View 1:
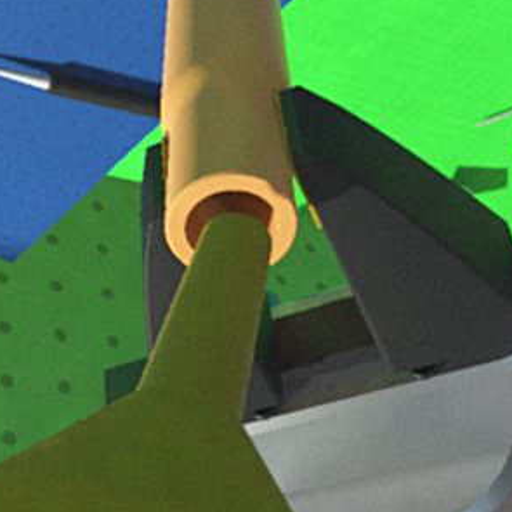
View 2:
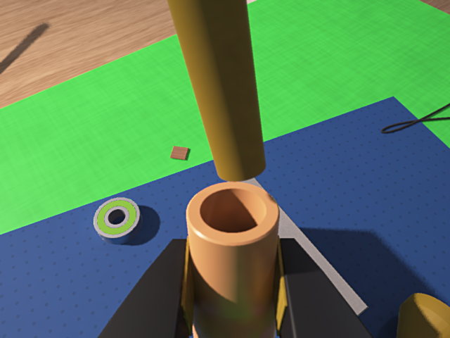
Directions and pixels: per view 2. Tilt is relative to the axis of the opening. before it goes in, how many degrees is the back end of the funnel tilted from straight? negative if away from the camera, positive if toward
-5°
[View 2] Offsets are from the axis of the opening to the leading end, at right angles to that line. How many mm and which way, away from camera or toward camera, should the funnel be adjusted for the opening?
3.4 mm toward the camera.
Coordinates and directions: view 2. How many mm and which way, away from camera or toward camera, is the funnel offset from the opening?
3.4 mm away from the camera.
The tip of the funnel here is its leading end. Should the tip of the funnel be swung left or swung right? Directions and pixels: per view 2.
It should be swung left.
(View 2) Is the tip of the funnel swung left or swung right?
It's swung right.
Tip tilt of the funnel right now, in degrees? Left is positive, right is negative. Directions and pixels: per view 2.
-10°
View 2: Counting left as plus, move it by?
1.9 mm
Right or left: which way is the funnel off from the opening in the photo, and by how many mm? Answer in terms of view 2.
Right, 1.9 mm
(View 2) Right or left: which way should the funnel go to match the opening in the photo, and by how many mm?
Left, 1.9 mm
